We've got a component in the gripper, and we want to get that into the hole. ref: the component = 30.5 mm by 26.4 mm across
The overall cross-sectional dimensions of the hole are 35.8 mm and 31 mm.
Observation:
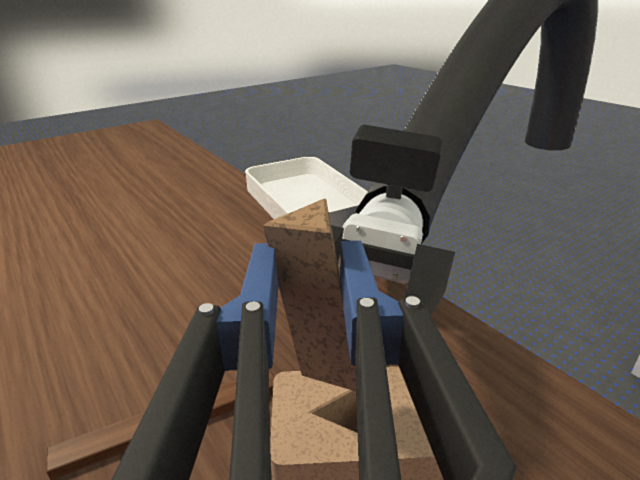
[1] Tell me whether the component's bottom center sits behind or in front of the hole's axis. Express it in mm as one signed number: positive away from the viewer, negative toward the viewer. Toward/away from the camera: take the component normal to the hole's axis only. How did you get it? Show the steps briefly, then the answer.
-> Bottom at (337, 372), hole at (350, 410)
Gap along the axis ≈ 31.0 mm
Pushed straight in, it lands at (337, 414)
Its miss has a component of 5.0 px toward the viewer
Scale that way ≈ 1.58 px/mm
Offset = 5.0 / 1.58 = 3.2 mm
=> -3.2
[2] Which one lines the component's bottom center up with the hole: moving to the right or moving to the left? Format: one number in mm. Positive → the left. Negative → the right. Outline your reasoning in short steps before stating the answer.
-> Bottom at (337, 372), hole at (350, 410)
Gap along the axis ≈ 31.0 mm
Pushed straight in, it lands at (337, 414)
Its miss has a component of 12.9 px to the left
Scale that way ≈ 1.9 px/mm
Offset = 12.9 / 1.9 = 6.8 mm
=> -6.8
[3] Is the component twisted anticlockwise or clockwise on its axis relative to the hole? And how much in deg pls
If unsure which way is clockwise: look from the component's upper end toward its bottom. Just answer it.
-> 1 degree clockwise
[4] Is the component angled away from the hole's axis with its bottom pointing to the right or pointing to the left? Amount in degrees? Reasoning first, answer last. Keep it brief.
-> Bottom at (337, 372)
50 mm back along its center line: (321, 290)
If it were straight, that would be at (338, 289)
The difference has a component of 17.3 px to the left
At about 2.3 px/mm, that's 17.3 / 2.3 = 7.5 mm
Its upper end leans asin(7.5 / 50) = 9° that way, so its bottom points to the right
=> 9 degrees right
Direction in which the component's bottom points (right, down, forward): [0.16, 0.85, 0.50]
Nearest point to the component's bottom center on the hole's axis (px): (351, 367)
